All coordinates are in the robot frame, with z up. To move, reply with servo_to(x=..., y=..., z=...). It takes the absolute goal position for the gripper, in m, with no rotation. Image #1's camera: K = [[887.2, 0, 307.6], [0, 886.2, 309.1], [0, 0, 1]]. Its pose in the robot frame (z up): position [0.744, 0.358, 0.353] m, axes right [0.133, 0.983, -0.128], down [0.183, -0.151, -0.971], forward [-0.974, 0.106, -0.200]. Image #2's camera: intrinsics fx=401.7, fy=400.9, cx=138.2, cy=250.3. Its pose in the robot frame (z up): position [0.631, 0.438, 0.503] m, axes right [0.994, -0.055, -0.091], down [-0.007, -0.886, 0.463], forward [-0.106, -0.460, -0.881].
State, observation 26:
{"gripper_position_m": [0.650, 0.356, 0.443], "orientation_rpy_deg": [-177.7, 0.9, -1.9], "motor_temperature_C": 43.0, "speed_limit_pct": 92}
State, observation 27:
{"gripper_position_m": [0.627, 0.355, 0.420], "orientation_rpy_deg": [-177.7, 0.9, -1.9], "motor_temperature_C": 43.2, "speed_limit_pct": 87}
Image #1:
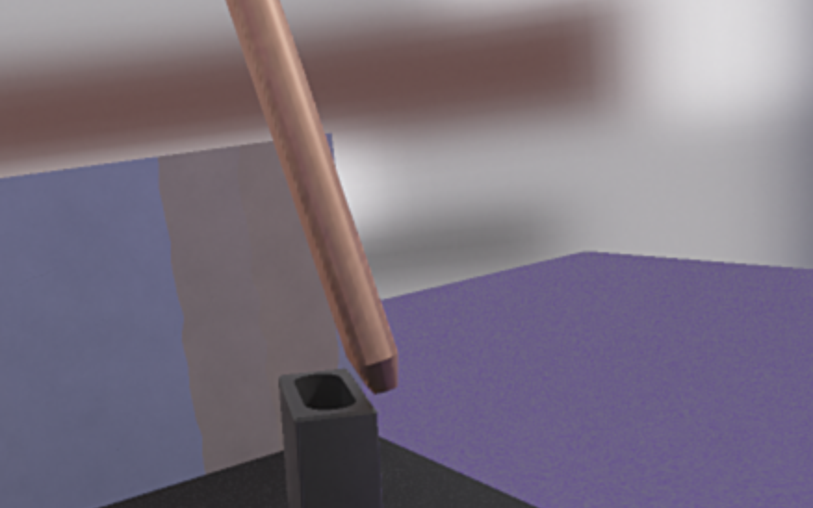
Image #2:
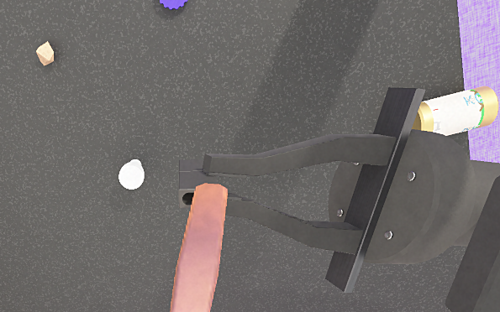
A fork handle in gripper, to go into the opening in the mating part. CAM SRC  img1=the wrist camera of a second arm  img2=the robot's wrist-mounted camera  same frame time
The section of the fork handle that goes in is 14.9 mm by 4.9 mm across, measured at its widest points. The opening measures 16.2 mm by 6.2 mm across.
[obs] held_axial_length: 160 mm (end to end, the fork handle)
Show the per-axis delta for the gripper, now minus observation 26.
[-0.023, -0.001, -0.023]
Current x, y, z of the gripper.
[0.627, 0.355, 0.420]
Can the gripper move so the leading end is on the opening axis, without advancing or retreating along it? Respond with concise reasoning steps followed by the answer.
Now at [0.627, 0.355, 0.420]
Move by [-0.006, -0.006, 0.000]
x: 0.627 - 0.006 = 0.621
y: 0.355 - 0.006 = 0.349
z: 0.420 + 0.000 = 0.420
Final answer: servo_to(x=0.621, y=0.349, z=0.420)
